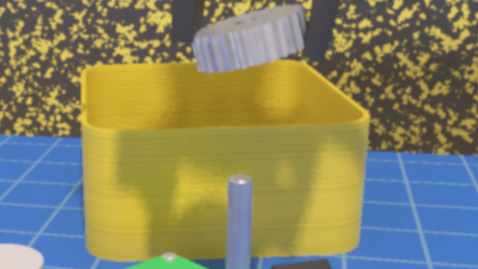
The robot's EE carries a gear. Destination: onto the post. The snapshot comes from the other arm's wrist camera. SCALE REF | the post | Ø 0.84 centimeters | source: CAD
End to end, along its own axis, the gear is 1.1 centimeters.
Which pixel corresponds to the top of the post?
(240, 177)
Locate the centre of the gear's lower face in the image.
(253, 55)
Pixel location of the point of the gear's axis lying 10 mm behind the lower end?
(246, 24)
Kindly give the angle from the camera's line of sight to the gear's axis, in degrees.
80 deg
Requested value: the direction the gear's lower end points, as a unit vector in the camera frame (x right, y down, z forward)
[0.28, 0.92, 0.27]
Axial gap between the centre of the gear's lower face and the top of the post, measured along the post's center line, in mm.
43.0 mm
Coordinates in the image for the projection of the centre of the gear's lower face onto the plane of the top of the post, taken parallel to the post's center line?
(249, 180)
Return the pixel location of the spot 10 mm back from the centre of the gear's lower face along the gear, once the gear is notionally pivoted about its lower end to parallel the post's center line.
(254, 23)
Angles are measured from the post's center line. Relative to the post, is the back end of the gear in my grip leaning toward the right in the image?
No
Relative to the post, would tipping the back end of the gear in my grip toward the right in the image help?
Yes
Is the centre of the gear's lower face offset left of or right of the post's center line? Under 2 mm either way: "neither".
Right
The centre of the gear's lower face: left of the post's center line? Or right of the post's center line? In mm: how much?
Right, 2.9 mm
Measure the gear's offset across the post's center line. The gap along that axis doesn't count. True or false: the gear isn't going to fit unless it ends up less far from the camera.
False
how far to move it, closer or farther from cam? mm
farther, 3.2 mm
